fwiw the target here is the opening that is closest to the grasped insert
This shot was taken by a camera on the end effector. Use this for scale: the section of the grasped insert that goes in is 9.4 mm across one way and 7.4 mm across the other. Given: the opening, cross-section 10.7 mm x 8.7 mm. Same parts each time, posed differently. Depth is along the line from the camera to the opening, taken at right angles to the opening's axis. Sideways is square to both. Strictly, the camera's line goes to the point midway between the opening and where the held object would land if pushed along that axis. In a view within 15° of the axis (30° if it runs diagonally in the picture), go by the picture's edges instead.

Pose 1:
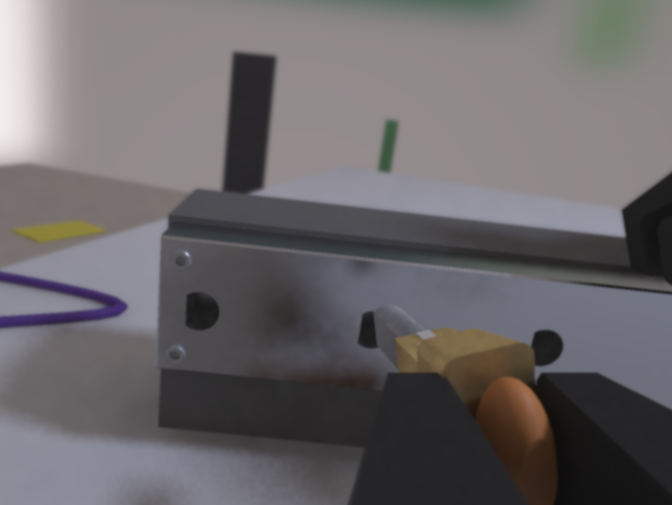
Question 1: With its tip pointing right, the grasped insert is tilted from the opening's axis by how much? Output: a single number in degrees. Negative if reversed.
-11
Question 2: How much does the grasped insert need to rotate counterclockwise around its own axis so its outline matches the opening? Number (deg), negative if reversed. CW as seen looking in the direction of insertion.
-15
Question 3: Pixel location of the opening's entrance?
(372, 329)
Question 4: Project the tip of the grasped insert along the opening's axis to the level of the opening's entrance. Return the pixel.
(370, 286)
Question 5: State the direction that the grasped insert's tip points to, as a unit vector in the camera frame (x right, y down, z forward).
[-0.19, -0.25, 0.95]
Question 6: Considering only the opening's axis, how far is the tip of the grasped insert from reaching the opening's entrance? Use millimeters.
25.1 mm

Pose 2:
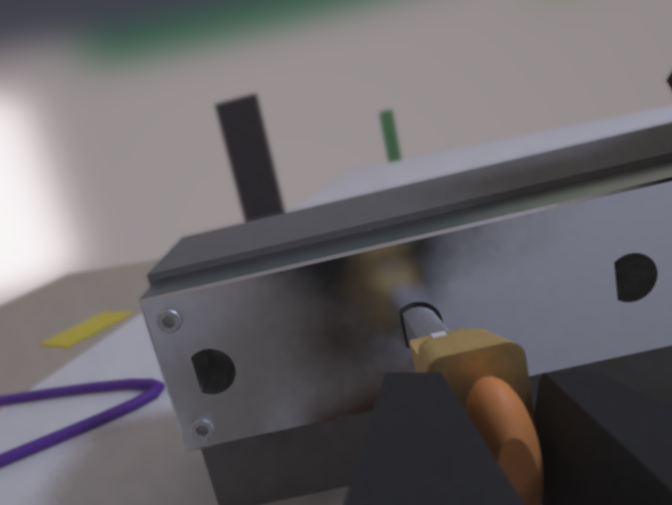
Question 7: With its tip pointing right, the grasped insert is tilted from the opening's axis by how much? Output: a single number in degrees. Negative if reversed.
0
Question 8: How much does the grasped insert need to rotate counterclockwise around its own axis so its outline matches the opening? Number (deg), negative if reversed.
0
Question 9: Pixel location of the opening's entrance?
(417, 325)
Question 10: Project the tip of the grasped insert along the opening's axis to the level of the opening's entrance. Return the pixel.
(417, 327)
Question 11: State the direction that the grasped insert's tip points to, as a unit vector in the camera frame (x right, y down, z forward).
[-0.01, -0.24, 0.97]
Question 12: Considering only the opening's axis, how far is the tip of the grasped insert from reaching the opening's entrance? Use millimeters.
0.2 mm
